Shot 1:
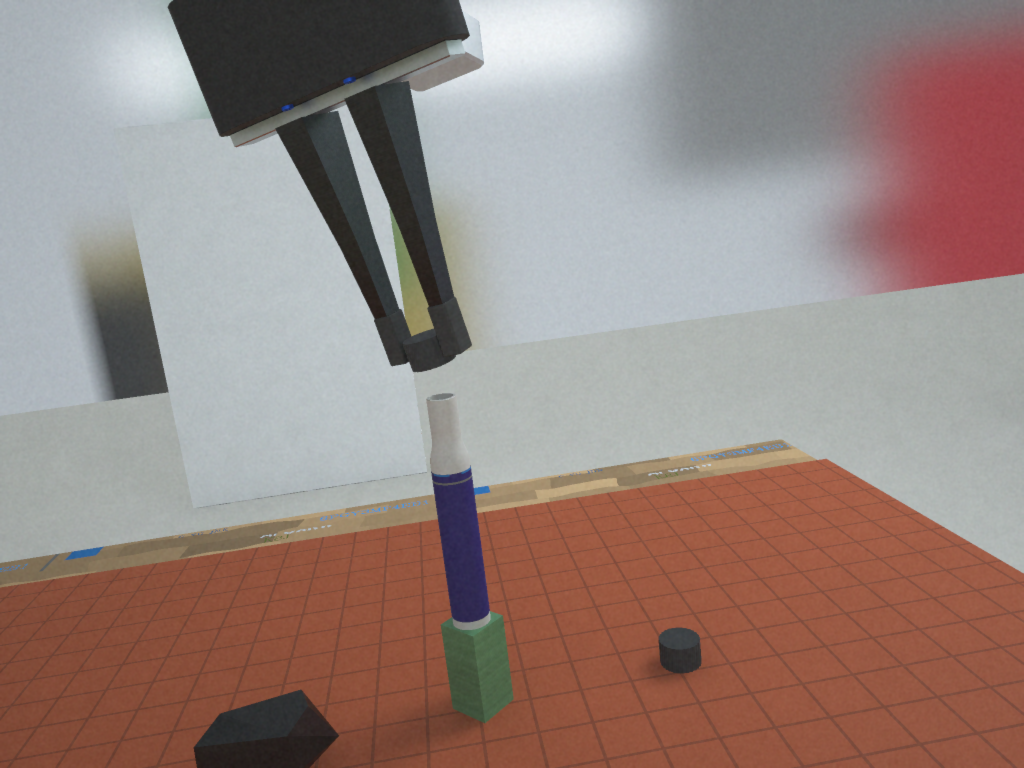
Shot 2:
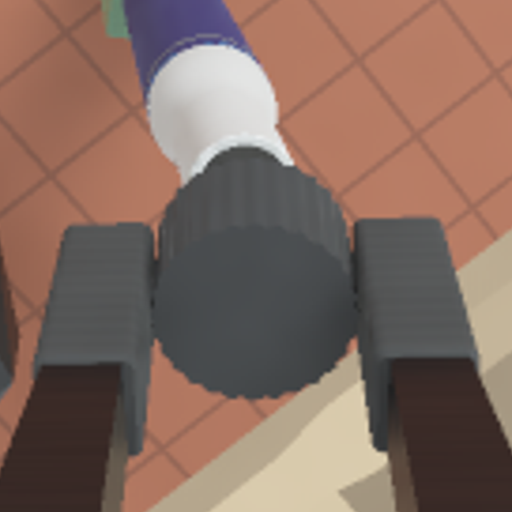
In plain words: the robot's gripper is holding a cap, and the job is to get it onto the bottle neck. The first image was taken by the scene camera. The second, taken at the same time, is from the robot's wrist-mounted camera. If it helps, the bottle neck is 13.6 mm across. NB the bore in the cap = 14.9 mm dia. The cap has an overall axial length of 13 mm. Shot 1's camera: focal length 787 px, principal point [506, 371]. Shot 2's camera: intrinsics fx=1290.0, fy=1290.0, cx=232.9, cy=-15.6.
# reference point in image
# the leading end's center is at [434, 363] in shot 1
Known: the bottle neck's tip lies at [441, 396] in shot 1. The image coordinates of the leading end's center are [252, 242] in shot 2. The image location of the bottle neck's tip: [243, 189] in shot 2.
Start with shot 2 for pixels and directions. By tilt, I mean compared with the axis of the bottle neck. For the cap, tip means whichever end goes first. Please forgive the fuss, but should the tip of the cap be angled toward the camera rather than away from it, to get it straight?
No

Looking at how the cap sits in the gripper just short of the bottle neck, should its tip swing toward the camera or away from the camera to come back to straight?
Its tip should swing 6° away from the camera.

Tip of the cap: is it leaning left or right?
Right.
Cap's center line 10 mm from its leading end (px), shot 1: [426, 342]
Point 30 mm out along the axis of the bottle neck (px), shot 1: [432, 331]
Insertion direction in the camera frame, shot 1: [0.12, 0.97, 0.21]
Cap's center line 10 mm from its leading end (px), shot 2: [254, 296]
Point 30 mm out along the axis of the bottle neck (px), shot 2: [286, 300]
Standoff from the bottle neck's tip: 15 mm
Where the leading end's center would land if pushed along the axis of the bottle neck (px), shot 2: [233, 190]
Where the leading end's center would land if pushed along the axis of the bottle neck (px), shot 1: [438, 396]

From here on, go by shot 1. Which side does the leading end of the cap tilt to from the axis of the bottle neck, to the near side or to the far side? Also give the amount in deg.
Far side, 2°

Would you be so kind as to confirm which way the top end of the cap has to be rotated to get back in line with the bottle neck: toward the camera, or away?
Away
